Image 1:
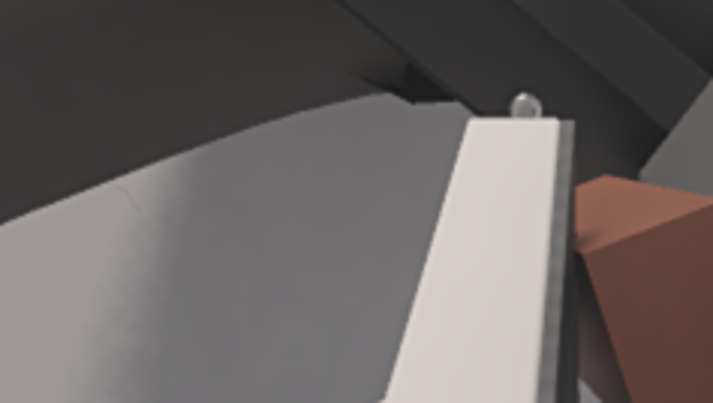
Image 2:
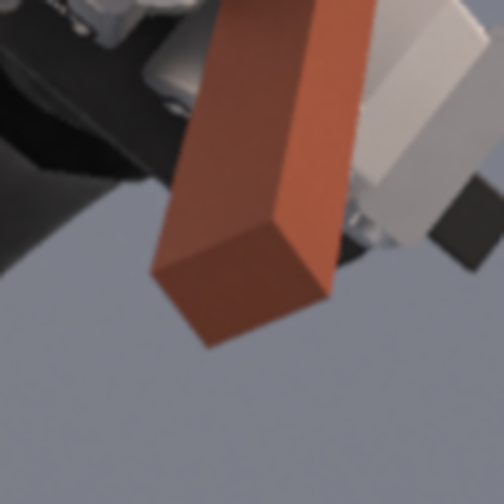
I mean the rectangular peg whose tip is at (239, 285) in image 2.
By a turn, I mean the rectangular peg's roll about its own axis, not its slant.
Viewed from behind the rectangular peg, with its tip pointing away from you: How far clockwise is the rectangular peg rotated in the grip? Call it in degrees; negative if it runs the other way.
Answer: -20
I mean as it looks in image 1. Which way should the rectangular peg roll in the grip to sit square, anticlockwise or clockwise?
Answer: clockwise
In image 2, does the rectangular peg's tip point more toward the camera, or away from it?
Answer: toward
